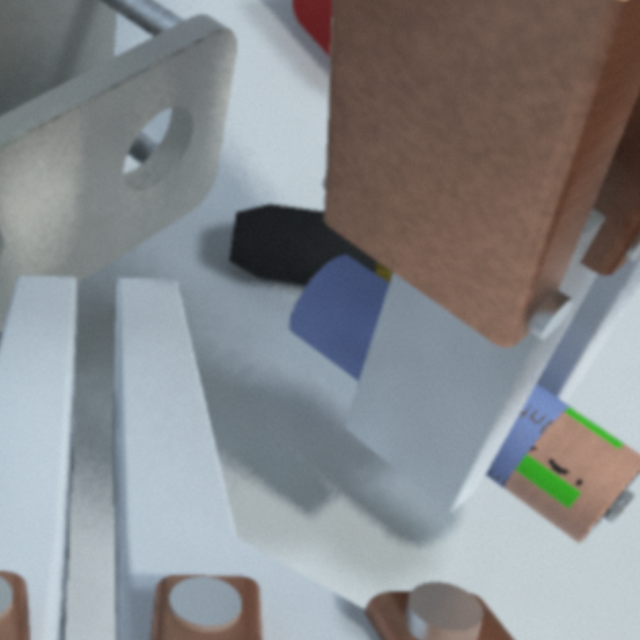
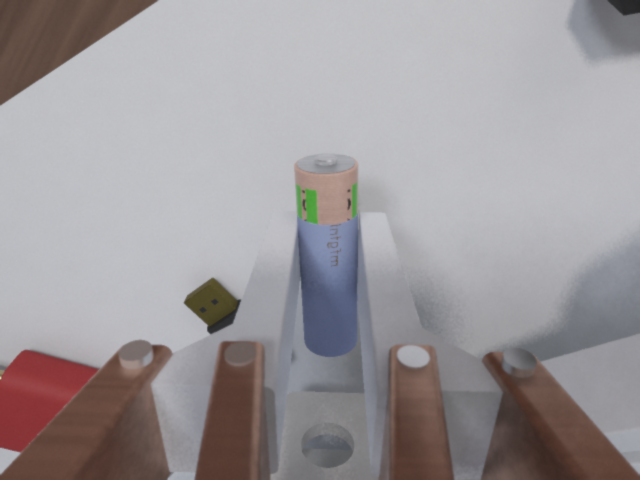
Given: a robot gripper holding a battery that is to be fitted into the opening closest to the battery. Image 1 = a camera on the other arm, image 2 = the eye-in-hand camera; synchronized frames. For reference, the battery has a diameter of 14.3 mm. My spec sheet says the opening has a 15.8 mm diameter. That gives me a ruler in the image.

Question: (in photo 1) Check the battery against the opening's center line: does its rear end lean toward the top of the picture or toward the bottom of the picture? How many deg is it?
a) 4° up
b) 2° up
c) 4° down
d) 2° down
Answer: b
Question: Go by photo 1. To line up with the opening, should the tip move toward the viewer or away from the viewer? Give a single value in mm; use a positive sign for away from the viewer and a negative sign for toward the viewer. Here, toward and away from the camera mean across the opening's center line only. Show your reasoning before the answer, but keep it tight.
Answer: Photo 1: tip at [318, 293], opening at [159, 149]
Photo 2: tip at [330, 339], opening at [327, 444]
Let g be the gap along the axis, d the offset away from photo 1's camera, and s the offset downward in photo 1
s ≈ 3.1 mm
In photo 1 it looks 32.4 mm out along the axis: 0.86 g + 0.51 d - 0.01 s = 32.4
In photo 2 it looks 0.2 mm across the axis (right is positive): -0.64 d + 0.77 s = 0.2
Solving: g = 35.7 mm, d = 3.4 mm
=> -3.4
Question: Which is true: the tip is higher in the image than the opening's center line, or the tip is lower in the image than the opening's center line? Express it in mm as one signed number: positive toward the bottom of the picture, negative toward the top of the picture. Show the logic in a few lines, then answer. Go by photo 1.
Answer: Tip at [318, 293], opening at [159, 149]
Gap along the axis ≈ 35.7 mm
Pushed straight in, it lands at [156, 171]
Its miss has a component of 19.1 px toward the bottom of the picture
Scale that way ≈ 6.13 px/mm
Offset = 19.1 / 6.13 = 3.1 mm
=> +3.1
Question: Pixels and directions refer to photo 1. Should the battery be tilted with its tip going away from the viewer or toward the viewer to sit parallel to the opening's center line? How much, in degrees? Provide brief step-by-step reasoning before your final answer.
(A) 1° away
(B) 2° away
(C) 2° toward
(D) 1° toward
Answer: If it were straight, the battery would be seen about 70° from end-on
It's seen about 72° from end-on
Its rear end leans 72 - 70 = 2° away from the viewer, so its tip points toward the viewer
=> B
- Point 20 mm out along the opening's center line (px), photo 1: [248, 215]
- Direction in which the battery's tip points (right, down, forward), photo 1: [-0.69, -0.57, 0.44]
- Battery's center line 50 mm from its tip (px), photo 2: [326, 162]
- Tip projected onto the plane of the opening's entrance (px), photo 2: [328, 431]
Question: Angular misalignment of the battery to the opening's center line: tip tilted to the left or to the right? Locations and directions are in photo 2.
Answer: Right
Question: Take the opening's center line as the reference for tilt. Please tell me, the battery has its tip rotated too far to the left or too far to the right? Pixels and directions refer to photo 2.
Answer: Too far to the right.
